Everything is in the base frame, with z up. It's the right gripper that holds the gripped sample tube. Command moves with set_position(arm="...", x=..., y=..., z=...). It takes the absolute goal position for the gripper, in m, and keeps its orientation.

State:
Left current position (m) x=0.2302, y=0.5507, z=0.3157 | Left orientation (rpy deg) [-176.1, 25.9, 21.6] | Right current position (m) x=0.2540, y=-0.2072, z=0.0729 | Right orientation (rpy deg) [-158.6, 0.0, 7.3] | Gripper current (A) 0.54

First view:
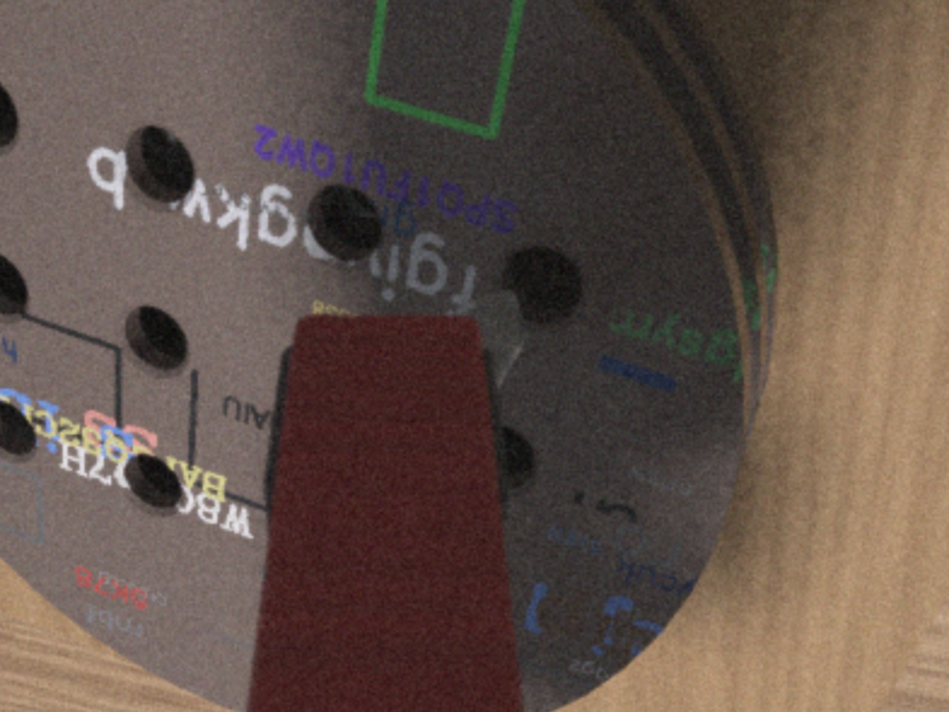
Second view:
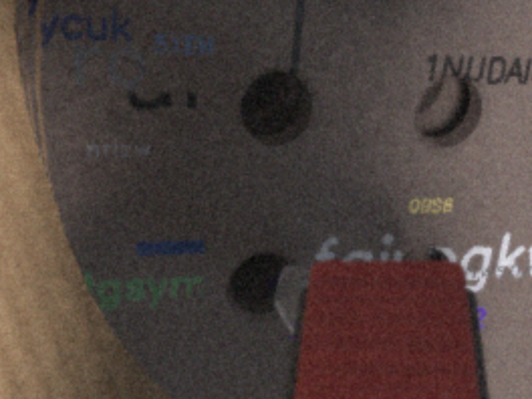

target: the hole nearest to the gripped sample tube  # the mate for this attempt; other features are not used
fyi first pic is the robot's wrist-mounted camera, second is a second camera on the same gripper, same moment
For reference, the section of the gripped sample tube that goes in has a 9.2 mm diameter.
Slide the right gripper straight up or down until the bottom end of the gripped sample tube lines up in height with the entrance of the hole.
set_position(arm="right", x=0.2540, y=-0.2072, z=0.0727)
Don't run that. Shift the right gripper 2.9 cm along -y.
set_position(arm="right", x=0.2540, y=-0.2362, z=0.0729)
